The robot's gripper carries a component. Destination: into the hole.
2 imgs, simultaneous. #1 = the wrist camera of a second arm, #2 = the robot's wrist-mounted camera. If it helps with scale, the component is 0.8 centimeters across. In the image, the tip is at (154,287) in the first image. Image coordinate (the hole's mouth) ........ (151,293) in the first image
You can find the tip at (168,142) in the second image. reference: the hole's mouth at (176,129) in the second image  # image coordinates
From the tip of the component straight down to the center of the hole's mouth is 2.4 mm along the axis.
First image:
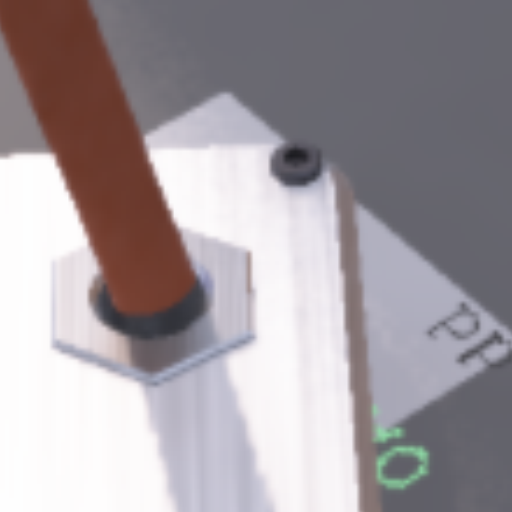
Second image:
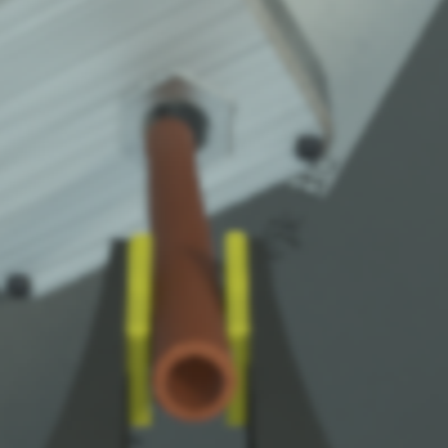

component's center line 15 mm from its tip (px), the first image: (100,154)
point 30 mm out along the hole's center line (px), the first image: (130,48)
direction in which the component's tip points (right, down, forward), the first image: [0.29, 0.76, 0.58]
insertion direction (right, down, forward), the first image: [0.02, 0.66, 0.75]
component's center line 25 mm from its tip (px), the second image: (173,181)
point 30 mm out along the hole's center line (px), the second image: (175,235)
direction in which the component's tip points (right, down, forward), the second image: [-0.04, -0.25, 0.97]
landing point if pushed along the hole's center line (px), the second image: (169,135)
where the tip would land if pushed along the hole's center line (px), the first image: (155,305)

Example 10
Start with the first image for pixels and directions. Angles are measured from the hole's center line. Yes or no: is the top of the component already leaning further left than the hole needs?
yes

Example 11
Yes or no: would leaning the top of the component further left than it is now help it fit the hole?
no

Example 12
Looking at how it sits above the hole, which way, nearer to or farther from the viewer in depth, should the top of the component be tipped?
Toward the viewer

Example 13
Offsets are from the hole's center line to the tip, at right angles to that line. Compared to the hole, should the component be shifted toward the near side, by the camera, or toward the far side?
Toward the far side, 1.6 mm.
